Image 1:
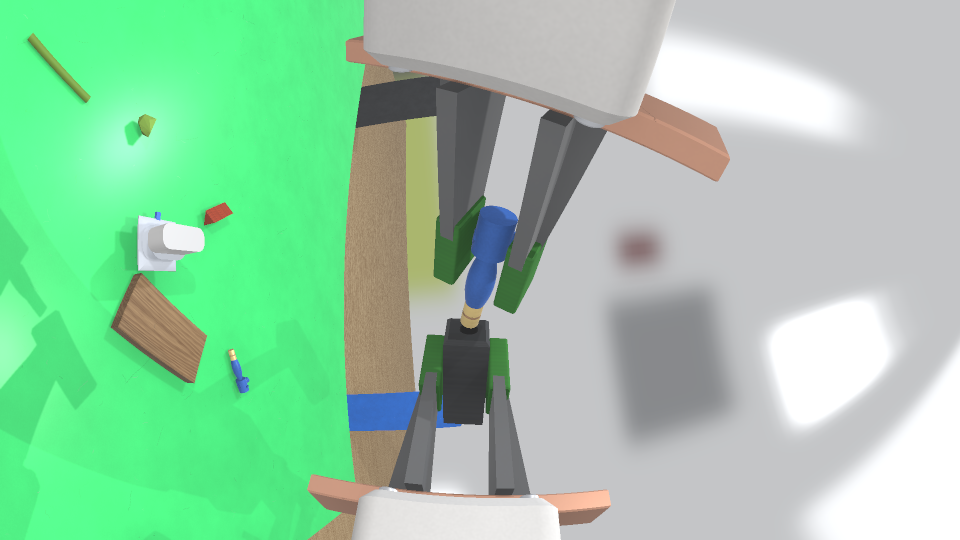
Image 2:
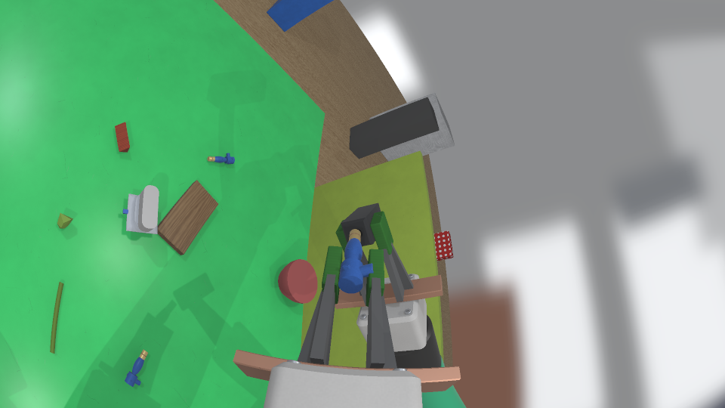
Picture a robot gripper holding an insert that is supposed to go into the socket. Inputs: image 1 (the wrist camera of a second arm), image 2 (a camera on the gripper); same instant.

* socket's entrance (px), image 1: (468, 329)
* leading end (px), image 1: (469, 321)
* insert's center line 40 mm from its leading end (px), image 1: (494, 232)
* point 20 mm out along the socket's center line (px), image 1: (471, 280)
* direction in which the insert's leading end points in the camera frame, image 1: [-0.21, 0.77, 0.61]
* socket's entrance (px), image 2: (356, 234)
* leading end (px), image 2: (355, 233)
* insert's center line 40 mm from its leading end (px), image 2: (351, 276)
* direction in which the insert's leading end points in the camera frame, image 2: [0.02, -0.42, 0.91]
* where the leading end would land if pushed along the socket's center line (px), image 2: (356, 232)
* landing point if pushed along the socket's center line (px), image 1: (468, 327)
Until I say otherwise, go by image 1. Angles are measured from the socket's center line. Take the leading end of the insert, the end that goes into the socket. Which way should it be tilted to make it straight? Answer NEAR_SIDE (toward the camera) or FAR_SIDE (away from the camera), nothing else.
NEAR_SIDE
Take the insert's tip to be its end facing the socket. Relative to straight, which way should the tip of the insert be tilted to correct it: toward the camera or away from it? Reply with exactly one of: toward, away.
toward
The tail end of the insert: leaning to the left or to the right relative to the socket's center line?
right
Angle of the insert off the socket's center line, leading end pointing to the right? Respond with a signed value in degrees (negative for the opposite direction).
-9
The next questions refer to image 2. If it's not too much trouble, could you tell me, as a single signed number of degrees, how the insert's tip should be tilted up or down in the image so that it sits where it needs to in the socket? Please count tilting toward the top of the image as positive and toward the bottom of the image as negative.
-12°
